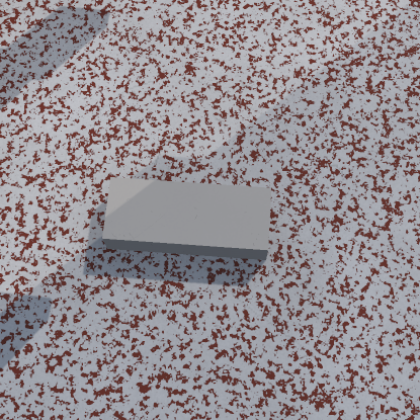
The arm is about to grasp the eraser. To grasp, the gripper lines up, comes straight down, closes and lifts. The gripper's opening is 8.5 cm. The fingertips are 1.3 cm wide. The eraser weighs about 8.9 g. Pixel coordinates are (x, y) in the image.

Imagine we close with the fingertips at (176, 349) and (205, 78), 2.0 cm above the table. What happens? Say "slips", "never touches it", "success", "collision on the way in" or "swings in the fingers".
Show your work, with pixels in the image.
Way in: clear.
Between the pads: nothing. They close 0.9 cm short of it.
Answer: never touches it
